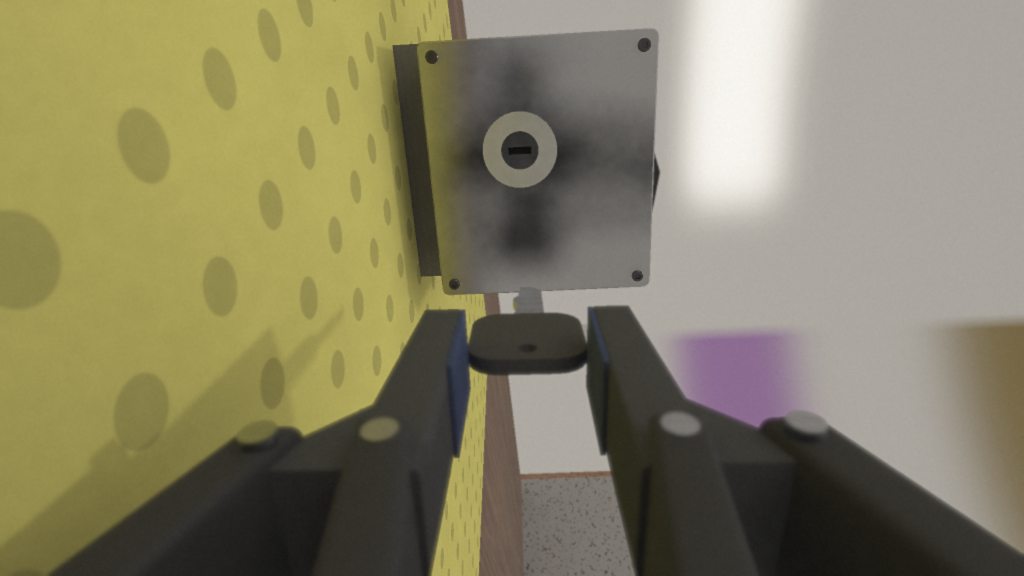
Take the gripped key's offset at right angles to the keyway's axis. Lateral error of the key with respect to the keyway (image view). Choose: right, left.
Right
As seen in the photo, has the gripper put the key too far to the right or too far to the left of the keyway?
It has put it too far to the right.
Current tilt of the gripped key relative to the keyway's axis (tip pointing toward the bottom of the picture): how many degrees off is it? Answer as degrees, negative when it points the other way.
+2
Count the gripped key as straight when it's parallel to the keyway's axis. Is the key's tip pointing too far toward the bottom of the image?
Yes
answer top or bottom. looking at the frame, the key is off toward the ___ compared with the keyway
bottom
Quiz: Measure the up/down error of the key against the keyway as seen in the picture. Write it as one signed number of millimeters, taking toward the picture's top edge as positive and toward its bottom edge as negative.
-28.2 mm
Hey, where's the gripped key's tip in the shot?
(524, 291)
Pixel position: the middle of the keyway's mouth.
(519, 150)
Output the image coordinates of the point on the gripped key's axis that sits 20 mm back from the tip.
(526, 318)
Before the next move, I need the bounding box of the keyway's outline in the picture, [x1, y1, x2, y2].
[508, 146, 531, 154]
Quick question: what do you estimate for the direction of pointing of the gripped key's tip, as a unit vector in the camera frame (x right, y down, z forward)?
[0.00, -0.32, 0.95]
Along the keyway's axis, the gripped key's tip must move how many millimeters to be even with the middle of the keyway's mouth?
Hard to tell from nearly end-on: probably 71 to 93 mm. A side view would settle it.
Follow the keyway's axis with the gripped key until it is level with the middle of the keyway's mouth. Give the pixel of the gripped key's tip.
(523, 221)
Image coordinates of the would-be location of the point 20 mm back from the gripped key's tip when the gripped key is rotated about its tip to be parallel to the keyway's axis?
(525, 321)
